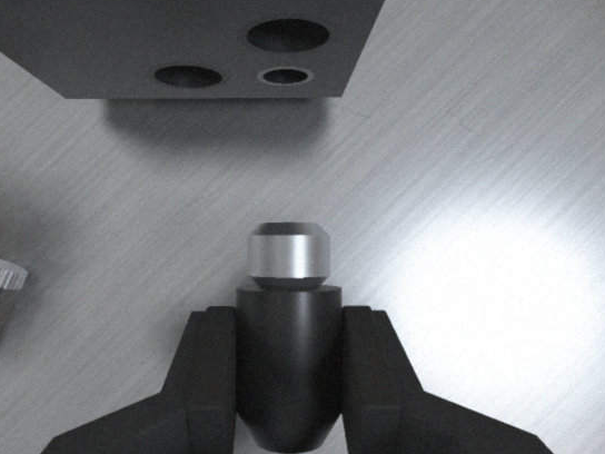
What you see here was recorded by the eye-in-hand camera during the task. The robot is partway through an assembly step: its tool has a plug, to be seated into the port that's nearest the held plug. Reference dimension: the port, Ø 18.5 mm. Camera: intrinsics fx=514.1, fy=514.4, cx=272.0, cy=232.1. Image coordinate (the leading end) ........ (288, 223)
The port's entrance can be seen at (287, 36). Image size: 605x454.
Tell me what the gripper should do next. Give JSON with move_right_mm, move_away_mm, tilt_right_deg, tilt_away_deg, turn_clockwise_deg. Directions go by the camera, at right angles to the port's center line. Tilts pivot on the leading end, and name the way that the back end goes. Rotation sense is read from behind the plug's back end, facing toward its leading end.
{"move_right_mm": 0.0, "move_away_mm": 0.0, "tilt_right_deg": 0, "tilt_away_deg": 0, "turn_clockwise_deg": 0}
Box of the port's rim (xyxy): [246, 18, 329, 52]
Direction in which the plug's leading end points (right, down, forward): [0.00, -1.00, 0.03]
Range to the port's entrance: 12.2 cm
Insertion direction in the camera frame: [0.00, -1.00, 0.03]
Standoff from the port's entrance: 41.5 mm
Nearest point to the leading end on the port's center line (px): (288, 223)
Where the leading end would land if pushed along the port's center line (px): (287, 36)
